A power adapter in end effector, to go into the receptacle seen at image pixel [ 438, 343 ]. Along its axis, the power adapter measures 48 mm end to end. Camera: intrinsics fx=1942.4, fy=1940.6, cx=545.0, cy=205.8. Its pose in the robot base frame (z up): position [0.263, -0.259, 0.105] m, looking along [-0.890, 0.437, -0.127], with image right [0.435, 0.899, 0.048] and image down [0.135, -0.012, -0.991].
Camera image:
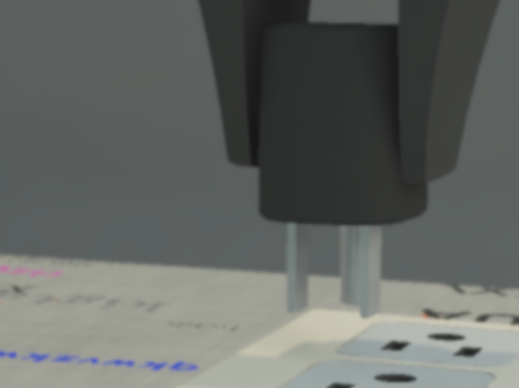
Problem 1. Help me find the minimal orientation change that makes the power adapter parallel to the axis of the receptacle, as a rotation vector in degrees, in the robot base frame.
[-1, 2, 0]

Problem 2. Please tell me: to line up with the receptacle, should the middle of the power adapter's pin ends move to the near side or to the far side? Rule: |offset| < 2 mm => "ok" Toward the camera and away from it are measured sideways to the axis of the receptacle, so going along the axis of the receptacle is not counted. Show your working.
Leading end at (343, 309), receptacle at (438, 343)
Gap along the axis ≈ 6.8 mm
Pushed straight in, it lands at (341, 348)
Its miss has a component of 8.4 px to the near side
Scale that way ≈ 1.17 px/mm
Offset = 8.4 / 1.17 = 7.2 mm
Answer: far side

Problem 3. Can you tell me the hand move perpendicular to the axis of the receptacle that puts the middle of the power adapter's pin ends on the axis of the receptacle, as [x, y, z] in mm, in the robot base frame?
[-0.6, 18.1, 0.0]

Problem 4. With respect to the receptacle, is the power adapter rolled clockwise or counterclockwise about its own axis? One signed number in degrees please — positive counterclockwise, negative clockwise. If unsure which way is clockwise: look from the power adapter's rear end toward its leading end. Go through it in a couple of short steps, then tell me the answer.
Across its leading end, its midline runs from (303, 307) to (383, 311)
Matched to the receptacle, that would run from (302, 307) to (383, 311)
So it's rolled about 2° clockwise
Answer: -2

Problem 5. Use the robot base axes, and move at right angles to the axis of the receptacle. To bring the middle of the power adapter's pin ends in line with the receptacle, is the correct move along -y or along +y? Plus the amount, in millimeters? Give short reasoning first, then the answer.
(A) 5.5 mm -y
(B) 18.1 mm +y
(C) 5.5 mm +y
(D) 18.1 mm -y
Move right ≈ 16.6 mm, along [0.37, 0.93, 0.00]
Move to the far side ≈ 7.2 mm, along [-0.93, 0.37, 0.00]
y: 16.6 × 0.93 + 7.2 × 0.37 = 18.1 mm
Answer: B

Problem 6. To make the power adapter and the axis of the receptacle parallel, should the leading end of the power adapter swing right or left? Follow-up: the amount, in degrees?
1° left

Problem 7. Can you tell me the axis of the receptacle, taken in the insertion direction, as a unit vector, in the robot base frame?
[0.00, 0.00, -1.00]
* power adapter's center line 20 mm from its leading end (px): (344, 192)
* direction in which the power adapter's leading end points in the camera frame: [-0.02, 0.99, 0.10]
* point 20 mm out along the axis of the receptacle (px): (443, 229)
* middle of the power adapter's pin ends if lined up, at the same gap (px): (440, 305)
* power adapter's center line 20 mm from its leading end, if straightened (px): (347, 192)
